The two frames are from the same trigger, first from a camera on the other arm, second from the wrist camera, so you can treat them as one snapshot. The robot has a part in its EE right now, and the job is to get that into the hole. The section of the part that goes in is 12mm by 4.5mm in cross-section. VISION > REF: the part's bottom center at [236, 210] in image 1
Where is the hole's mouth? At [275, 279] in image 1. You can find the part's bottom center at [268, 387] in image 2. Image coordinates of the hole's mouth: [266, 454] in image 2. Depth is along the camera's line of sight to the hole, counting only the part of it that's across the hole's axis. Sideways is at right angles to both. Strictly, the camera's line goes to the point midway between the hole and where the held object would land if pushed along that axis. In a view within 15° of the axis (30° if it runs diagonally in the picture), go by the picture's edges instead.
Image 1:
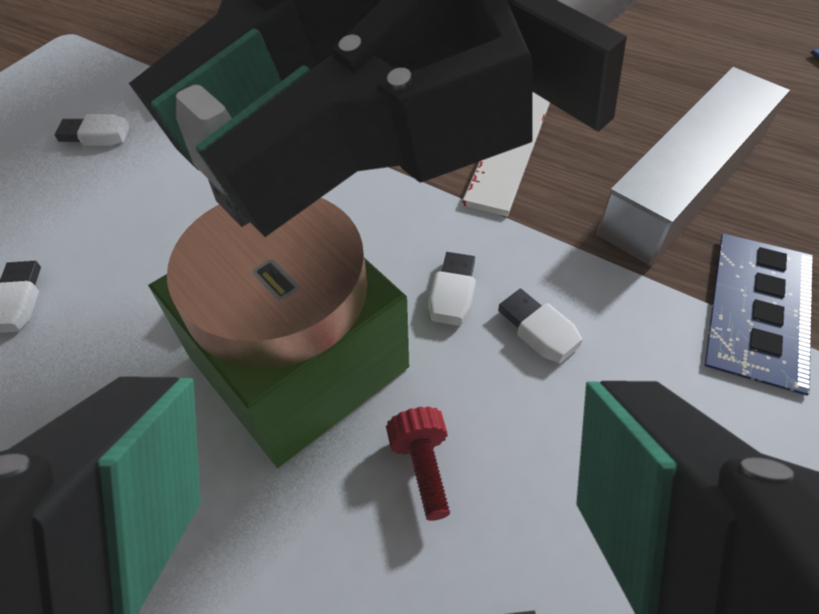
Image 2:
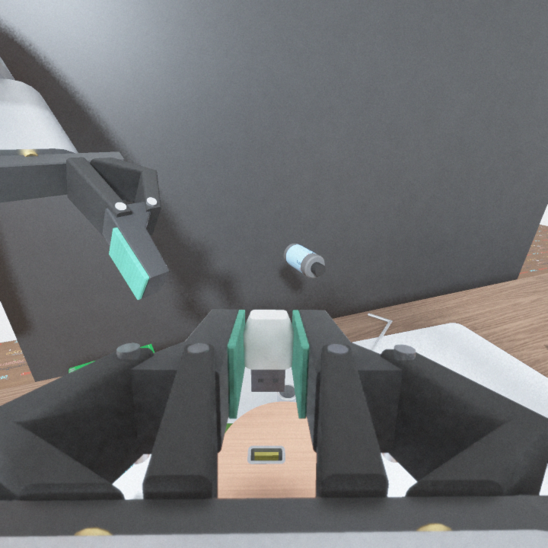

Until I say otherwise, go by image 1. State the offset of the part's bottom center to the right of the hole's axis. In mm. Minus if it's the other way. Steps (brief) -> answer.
Bottom at [236, 210], hole at [275, 279]
Gap along the axis ≈ 30.9 mm
Pushed straight in, it lands at [262, 286]
Its miss has a component of 14.9 px to the left
Scale that way ≈ 3.59 px/mm
Offset = 14.9 / 3.59 = 4.2 mm
Answer: -4.2
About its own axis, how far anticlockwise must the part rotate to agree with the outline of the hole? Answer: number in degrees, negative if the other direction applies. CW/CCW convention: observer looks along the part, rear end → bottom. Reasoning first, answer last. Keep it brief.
Across its bottom, its midline runs from [228, 214] to [244, 205]
Matched to the hole, that would run from [228, 214] to [244, 205]
So it's rolled about 0°
Answer: 0
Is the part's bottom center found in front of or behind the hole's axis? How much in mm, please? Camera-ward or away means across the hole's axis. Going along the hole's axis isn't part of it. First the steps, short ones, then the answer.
Image 1: bottom at [236, 210], hole at [275, 279]
Image 2: bottom at [268, 387], hole at [266, 454]
Let g be the gap along the axis, d the offset away from image 1's camera, and s the offset to the right in image 1
s ≈ -4.1 mm
In image 1 it looks 18.8 mm out along the axis: 0.64 g + 0.77 d + 0.01 s = 18.8
In image 2 it looks 20.7 mm out along the axis: 0.56 g - 0.29 d - 0.78 s = 20.7
Solving: g = 30.7 mm, d = -1.1 mm
Answer: 1.1 mm in front
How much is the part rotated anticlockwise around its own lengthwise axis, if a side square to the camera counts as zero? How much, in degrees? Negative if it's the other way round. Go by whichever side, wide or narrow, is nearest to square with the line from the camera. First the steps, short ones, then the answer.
Across its bottom, its midline runs from [228, 214] to [244, 205]
Square to the camera, that would run from [227, 212] to [245, 207]
So it's rolled about 19° anticlockwise
Answer: 19
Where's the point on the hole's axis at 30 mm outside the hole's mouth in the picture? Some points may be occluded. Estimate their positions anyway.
[252, 204]
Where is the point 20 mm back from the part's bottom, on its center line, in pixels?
[214, 145]
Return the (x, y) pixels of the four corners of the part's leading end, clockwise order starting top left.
[215, 201], [231, 192], [257, 218], [241, 228]
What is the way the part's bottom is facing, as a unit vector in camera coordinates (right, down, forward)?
[0.02, 0.58, 0.81]
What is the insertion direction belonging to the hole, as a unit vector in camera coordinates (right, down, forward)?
[0.02, 0.58, 0.81]
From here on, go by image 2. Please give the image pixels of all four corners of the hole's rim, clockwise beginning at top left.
[251, 448], [282, 448], [282, 460], [250, 461]
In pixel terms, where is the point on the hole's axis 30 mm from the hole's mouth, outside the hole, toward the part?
[267, 399]
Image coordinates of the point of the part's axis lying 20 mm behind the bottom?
[268, 343]
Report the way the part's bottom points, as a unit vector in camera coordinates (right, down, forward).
[-0.02, 0.91, 0.41]
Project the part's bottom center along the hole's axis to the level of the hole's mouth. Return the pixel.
[267, 444]
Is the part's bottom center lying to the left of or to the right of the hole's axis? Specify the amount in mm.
0.3 mm right
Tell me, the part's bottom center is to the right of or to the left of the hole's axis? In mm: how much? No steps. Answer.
0.3 mm right
